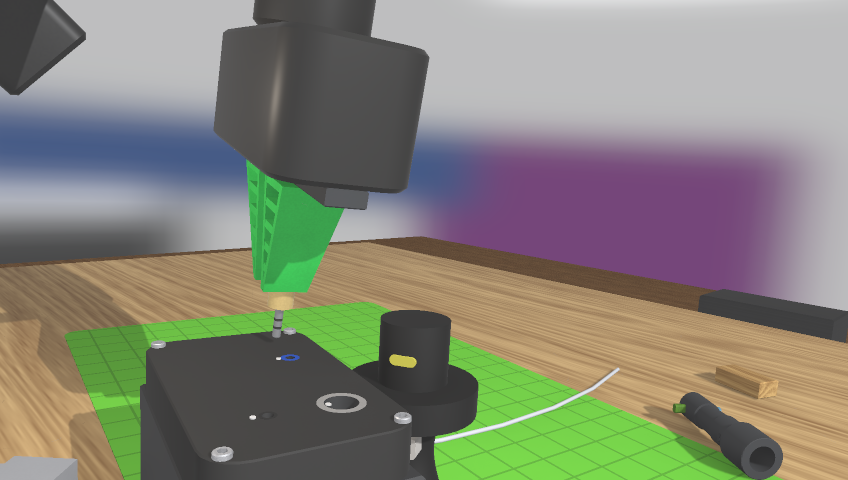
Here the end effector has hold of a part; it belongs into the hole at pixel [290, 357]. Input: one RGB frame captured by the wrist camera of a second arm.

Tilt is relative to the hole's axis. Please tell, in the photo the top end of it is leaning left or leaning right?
right
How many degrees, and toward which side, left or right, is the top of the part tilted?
5.5 degrees, right
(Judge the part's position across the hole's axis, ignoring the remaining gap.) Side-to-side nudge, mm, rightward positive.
6 mm
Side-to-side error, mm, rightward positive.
-6 mm
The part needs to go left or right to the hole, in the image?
Right
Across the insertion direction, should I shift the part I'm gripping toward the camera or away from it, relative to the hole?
I should shift it toward the camera.
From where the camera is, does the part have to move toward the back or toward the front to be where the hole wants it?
front
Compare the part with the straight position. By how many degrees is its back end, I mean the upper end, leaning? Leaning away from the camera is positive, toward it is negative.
-6.3°
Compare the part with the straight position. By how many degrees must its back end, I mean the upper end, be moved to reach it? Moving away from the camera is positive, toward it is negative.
+6.3°
